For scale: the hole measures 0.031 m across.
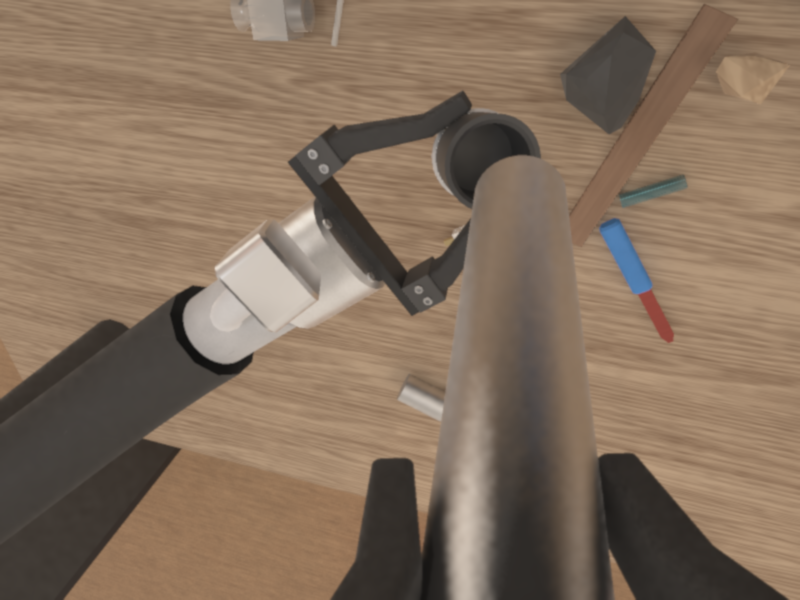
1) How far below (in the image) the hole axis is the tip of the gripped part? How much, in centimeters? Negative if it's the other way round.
0.66

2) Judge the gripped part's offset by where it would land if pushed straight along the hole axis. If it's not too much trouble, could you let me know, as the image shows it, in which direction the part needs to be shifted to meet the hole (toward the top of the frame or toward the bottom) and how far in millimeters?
Toward the top of the frame, 6.6 mm

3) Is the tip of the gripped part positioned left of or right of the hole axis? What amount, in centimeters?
right, 0.20 cm

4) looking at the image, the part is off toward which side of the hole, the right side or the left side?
the right side

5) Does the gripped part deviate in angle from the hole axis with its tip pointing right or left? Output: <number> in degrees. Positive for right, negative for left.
12

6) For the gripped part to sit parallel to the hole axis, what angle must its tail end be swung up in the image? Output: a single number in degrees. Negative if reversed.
20

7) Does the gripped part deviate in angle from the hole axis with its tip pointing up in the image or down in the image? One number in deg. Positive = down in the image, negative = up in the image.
-20

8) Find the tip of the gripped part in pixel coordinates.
[519, 197]

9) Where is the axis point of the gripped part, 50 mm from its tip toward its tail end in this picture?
[517, 295]

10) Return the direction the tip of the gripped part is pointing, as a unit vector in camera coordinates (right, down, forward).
[0.18, -0.66, 0.73]

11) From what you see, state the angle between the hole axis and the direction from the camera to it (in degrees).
14 deg

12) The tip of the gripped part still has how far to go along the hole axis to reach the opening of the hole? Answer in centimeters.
Unclear when looking along the axis: probably 1.90 to 4.00 cm. A look from the side would help.

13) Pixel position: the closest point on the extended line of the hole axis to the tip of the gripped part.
[515, 177]

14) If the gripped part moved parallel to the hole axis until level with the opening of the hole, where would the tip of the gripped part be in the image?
[496, 181]

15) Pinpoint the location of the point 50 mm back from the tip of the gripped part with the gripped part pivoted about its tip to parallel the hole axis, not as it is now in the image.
[573, 233]

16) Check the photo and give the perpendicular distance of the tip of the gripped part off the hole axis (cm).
0.69 cm
